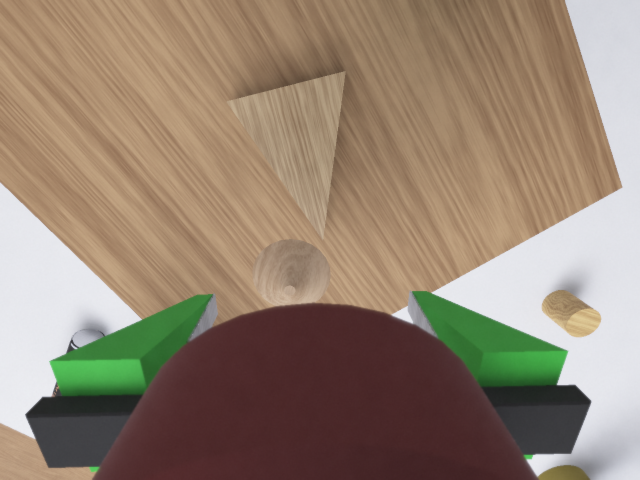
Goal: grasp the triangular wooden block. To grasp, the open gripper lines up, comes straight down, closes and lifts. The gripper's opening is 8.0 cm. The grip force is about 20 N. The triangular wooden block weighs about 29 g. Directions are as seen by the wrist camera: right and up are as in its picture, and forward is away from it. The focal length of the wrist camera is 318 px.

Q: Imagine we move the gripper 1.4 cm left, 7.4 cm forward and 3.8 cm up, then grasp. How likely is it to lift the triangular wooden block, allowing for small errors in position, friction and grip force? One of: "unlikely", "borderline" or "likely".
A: likely
